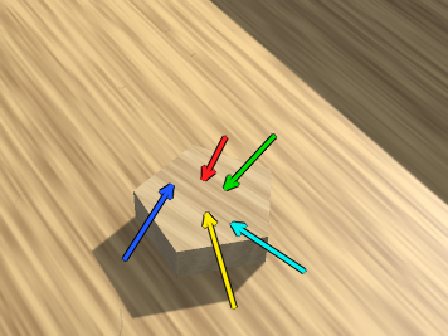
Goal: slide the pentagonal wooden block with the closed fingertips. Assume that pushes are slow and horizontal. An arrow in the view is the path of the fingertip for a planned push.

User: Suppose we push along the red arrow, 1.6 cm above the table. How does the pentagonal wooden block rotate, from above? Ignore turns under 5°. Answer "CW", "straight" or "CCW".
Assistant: CCW

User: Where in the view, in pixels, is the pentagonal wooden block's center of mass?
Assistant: [208, 209]
